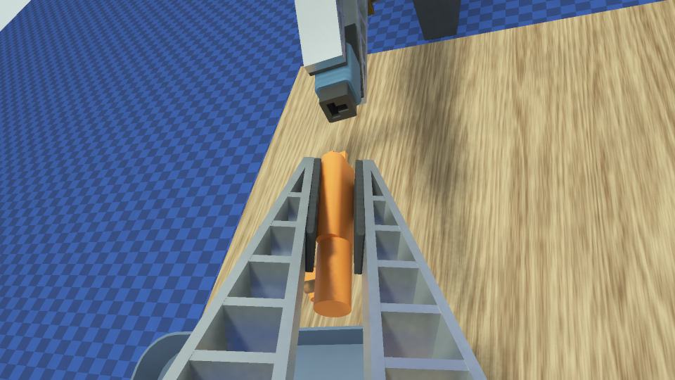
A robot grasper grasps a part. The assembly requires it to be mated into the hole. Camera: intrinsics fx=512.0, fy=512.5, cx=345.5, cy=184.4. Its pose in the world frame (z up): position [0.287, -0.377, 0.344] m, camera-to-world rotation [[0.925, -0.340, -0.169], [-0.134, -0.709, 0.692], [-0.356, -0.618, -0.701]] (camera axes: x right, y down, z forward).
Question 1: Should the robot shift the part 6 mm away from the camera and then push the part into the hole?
No. That move goes the wrong way. Swing the part's back end 2° right, pivoting on its tip. Roll it 5° clockwise, as seen from its back end. Move the part 6 mm toward the camera. Then slide it straight in.

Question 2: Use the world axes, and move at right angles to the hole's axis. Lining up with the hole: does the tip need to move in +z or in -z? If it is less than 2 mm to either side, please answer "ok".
+z

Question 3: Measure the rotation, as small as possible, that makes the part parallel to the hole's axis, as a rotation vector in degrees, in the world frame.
[0, 0, 2]

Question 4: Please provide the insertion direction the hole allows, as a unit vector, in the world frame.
[0.15, 0.99, 0.04]

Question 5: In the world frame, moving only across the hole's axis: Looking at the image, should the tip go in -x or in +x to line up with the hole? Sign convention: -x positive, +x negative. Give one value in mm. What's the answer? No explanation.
-2

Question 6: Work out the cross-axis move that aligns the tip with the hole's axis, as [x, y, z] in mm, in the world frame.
[2.0, -0.6, 5.9]
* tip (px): x=339, y=154
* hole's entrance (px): x=338, y=109
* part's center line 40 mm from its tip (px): x=333, y=275
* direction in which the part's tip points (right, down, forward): [0.02, -0.79, 0.62]
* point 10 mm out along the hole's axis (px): x=338, y=132
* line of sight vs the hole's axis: 43°
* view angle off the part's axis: 49°
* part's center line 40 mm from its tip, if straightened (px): x=339, y=274
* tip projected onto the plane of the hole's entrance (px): x=338, y=124
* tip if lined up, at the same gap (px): x=338, y=139
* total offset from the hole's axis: 6 mm
